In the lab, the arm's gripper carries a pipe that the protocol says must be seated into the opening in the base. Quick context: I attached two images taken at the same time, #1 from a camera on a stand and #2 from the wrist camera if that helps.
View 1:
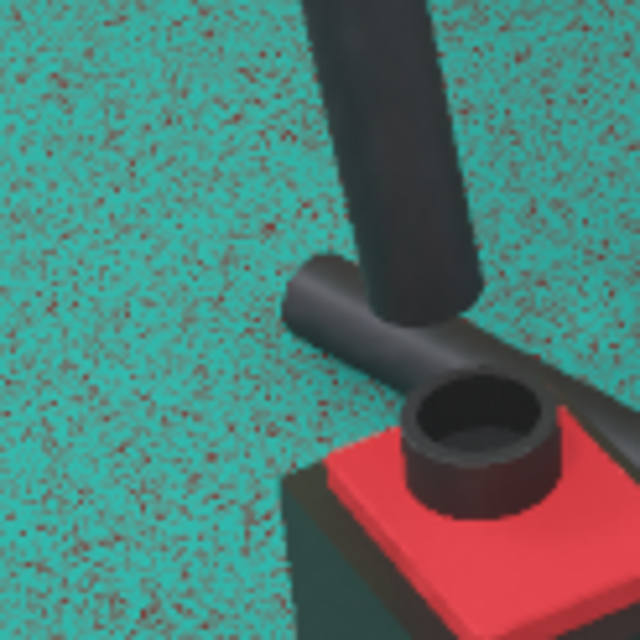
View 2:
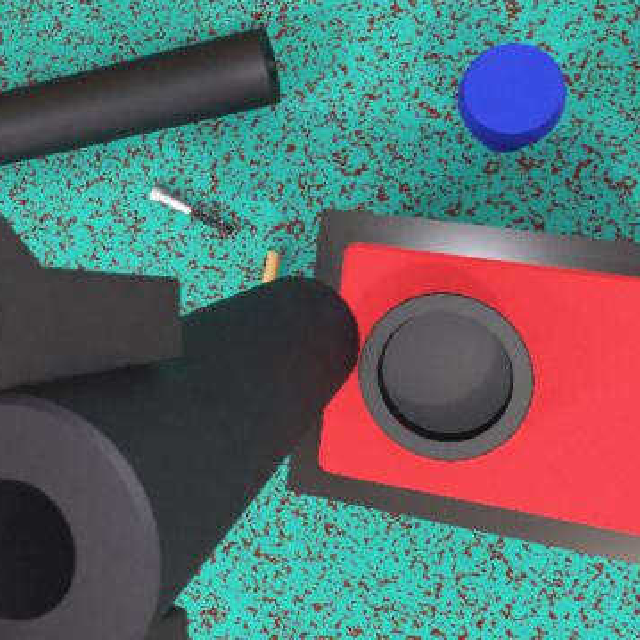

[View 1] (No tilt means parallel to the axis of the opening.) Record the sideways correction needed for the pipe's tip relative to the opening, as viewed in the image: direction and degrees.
Left, 5°
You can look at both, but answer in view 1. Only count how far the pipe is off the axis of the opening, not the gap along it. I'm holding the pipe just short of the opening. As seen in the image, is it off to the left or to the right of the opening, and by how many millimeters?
To the left, 8 mm
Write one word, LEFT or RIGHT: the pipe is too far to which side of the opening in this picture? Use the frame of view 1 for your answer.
LEFT
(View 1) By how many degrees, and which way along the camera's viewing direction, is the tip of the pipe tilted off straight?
2° away from the camera
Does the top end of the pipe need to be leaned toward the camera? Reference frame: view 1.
No
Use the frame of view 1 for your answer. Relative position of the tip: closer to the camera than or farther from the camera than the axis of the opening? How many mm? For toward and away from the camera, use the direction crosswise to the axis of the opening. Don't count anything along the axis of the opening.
farther, 25 mm
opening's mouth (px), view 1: (478, 413)
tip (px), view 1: (425, 290)
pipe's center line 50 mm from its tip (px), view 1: (381, 80)
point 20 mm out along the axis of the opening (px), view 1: (472, 328)
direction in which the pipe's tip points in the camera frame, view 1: [0.12, 0.78, 0.62]
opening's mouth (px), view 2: (443, 376)
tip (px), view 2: (295, 339)
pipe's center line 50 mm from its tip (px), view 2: (226, 390)
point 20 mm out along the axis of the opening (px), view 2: (441, 385)
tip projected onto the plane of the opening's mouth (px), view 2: (305, 336)
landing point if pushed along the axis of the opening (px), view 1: (429, 339)
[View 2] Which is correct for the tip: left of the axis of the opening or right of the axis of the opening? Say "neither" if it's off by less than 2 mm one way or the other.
left
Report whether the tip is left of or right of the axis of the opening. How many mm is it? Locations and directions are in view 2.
left, 25 mm
